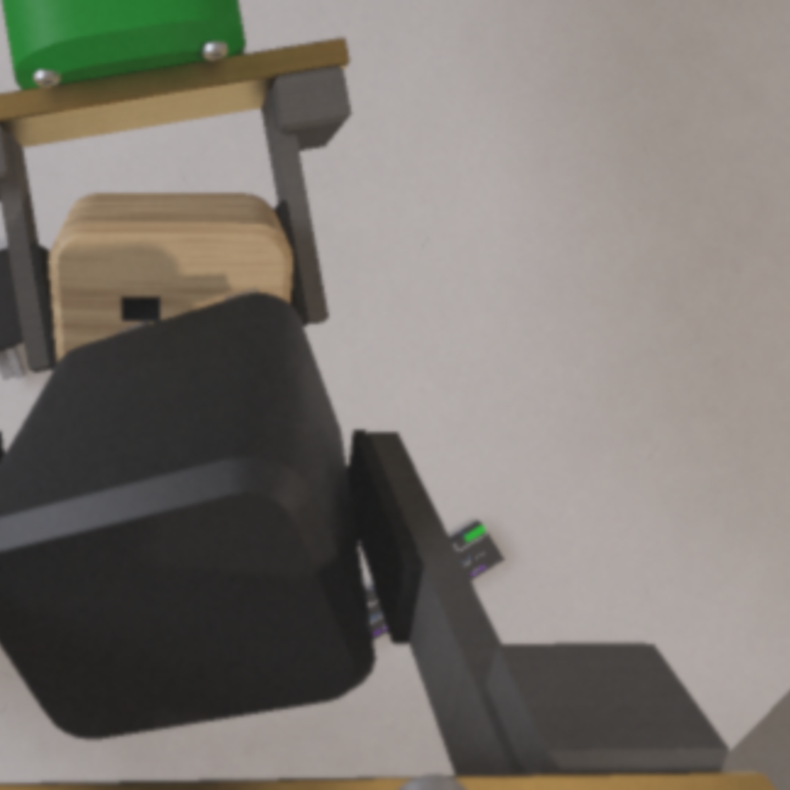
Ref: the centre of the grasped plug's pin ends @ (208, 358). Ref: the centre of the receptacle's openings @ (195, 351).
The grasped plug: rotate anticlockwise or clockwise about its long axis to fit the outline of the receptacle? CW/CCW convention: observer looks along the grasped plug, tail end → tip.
Clockwise

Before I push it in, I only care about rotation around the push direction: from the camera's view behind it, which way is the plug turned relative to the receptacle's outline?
Counterclockwise

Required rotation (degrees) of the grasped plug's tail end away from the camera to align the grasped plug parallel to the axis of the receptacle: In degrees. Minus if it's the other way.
+1

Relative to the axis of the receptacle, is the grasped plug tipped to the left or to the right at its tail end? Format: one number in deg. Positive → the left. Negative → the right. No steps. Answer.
+7

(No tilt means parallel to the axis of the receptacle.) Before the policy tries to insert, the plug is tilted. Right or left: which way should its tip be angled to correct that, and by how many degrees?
Left, 7 degrees
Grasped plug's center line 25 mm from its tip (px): (194, 431)
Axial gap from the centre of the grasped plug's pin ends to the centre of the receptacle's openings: 6.0 mm
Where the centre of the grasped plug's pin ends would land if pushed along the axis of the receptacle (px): (206, 344)
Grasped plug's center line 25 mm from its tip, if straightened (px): (213, 432)
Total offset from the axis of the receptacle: 2.8 mm
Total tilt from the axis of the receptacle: 7°
